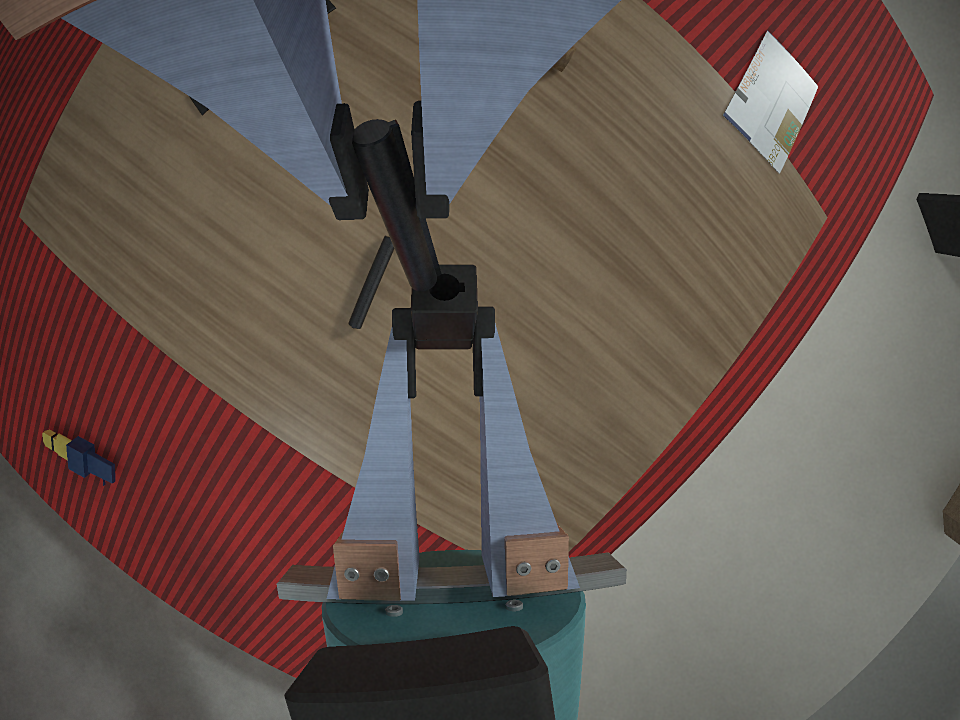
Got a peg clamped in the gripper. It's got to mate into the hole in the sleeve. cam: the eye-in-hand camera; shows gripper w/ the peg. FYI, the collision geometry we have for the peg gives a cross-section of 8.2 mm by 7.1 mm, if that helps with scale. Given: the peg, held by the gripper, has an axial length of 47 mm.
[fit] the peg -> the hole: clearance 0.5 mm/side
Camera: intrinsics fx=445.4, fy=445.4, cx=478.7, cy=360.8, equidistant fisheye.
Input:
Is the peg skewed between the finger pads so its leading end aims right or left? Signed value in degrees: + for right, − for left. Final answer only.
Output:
9
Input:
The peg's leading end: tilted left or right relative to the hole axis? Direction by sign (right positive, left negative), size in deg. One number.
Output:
9
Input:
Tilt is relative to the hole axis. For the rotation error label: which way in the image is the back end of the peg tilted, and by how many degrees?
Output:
Left, 9°
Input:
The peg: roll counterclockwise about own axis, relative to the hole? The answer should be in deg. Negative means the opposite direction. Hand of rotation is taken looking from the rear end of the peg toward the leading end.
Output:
22
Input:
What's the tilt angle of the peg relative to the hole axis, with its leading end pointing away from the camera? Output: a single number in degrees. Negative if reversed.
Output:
0
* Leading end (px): (423, 279)
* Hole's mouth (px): (444, 286)
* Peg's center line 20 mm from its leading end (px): (405, 230)
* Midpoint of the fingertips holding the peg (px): (392, 203)
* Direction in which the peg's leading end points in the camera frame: [0.08, 0.36, 0.93]
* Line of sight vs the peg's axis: 34°
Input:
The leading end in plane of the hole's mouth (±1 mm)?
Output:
No
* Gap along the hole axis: 3.7 mm
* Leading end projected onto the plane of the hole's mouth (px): (423, 287)
